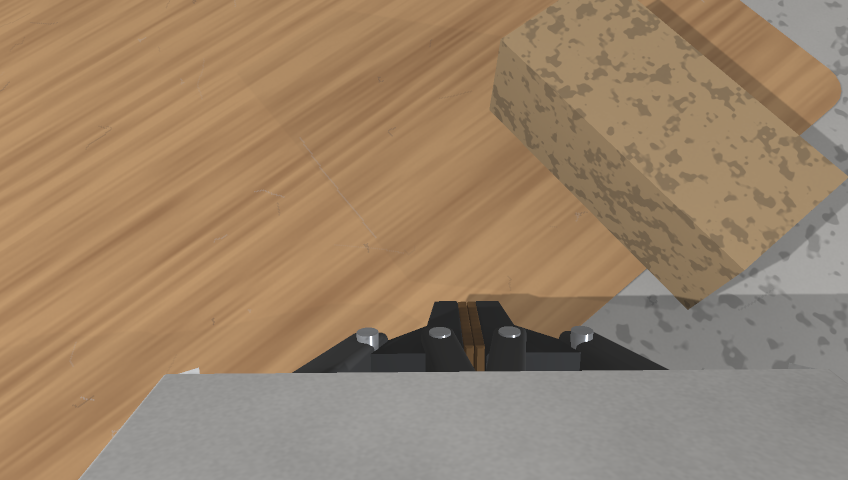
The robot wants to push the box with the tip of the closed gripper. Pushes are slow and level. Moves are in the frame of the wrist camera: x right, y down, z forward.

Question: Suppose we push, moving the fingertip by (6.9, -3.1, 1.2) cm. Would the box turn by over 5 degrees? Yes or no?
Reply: Yes

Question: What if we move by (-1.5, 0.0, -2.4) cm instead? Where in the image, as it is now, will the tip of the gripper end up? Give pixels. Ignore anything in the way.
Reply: (405, 340)

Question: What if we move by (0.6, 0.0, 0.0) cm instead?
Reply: (491, 324)

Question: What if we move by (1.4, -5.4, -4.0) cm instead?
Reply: (558, 62)

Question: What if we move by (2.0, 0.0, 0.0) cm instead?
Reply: (544, 324)
